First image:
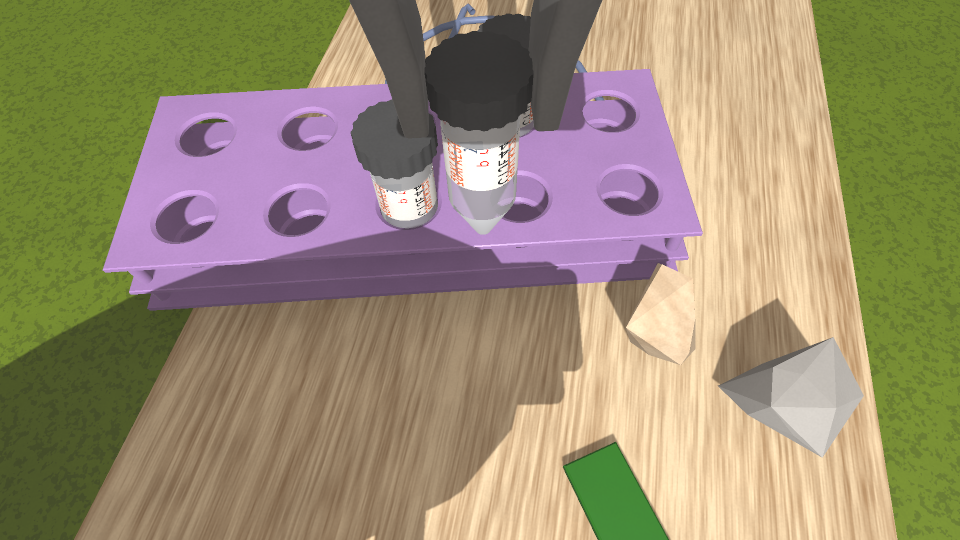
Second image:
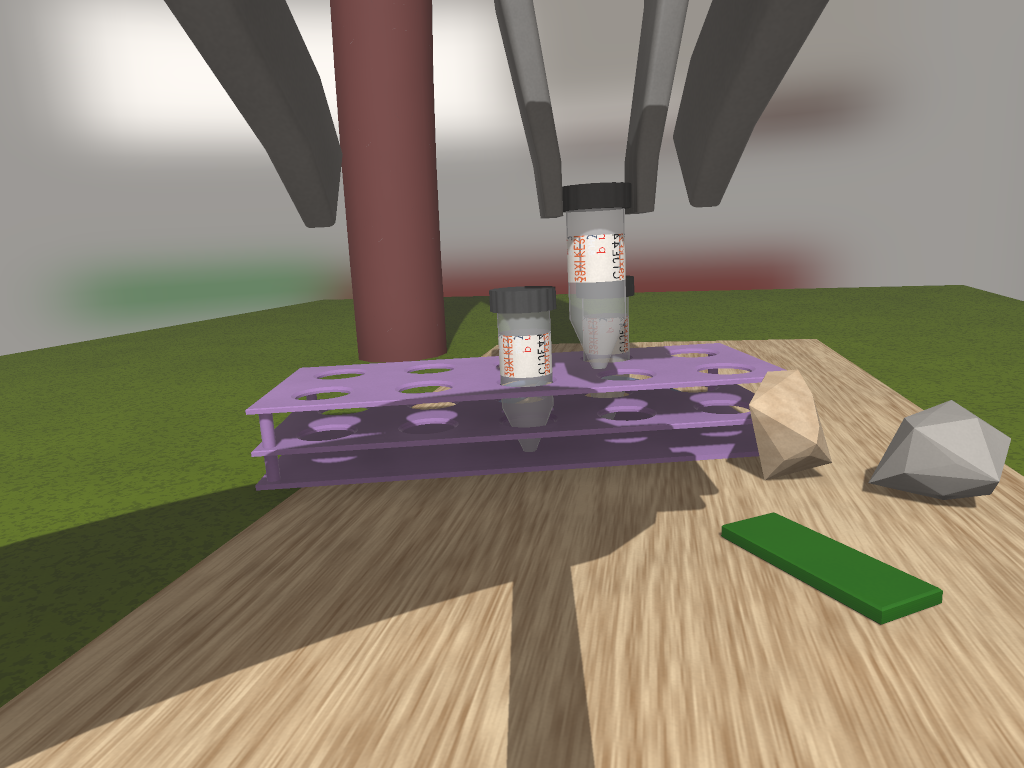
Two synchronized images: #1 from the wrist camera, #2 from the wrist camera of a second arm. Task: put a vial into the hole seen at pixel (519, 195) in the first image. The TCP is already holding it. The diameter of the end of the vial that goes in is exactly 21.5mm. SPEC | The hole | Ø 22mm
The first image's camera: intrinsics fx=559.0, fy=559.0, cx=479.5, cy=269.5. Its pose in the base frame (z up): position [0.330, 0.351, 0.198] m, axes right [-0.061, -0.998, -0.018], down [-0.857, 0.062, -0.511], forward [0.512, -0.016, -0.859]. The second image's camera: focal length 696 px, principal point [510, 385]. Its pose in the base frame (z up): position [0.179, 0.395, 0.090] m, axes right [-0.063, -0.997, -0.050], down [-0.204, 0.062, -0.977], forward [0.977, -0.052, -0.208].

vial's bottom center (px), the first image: [483, 228]
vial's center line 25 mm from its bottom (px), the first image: [481, 181]
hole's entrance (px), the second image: [626, 374]
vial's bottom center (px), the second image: [599, 367]
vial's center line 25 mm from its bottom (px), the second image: [597, 302]
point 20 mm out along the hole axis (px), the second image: [625, 326]
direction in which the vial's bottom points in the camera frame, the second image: [0.05, 0.98, 0.20]
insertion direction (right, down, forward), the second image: [0.05, 0.98, 0.21]
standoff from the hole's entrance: 7.2 mm
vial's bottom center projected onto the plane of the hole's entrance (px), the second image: [599, 385]
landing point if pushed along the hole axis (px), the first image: [483, 239]
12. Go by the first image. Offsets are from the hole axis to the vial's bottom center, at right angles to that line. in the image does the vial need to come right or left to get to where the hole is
right
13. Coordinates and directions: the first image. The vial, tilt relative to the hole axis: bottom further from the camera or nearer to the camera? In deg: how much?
0 degrees
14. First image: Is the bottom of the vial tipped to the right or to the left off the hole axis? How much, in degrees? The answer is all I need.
0 degrees
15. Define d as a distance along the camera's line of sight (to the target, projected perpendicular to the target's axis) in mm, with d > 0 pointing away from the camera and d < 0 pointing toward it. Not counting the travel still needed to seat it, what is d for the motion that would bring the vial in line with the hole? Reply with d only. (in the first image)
20.2
